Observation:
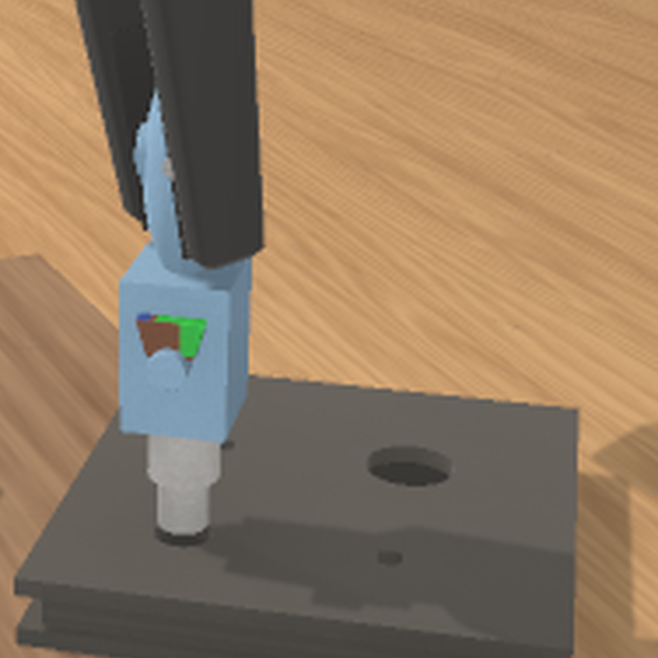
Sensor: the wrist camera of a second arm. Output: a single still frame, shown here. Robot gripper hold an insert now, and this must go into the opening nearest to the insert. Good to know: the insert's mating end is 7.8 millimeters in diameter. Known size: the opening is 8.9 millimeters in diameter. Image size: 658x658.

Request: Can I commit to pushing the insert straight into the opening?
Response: Yes. It's lined up and straight, so push it straight in.

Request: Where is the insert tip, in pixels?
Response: [183, 522]

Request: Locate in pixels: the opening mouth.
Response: [182, 532]

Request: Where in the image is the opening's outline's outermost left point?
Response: [154, 532]

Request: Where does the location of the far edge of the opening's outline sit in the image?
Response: [183, 518]

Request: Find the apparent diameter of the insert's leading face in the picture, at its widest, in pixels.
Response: 50

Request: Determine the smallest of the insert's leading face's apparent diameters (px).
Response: 24

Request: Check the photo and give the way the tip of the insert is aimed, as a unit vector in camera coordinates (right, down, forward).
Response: [-0.02, 0.86, 0.51]

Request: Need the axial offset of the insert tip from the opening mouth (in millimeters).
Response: 2

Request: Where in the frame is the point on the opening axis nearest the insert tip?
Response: [183, 522]

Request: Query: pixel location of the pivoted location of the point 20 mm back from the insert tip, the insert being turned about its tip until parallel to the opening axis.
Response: [185, 405]

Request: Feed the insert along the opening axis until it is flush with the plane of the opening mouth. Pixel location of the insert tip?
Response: [182, 532]
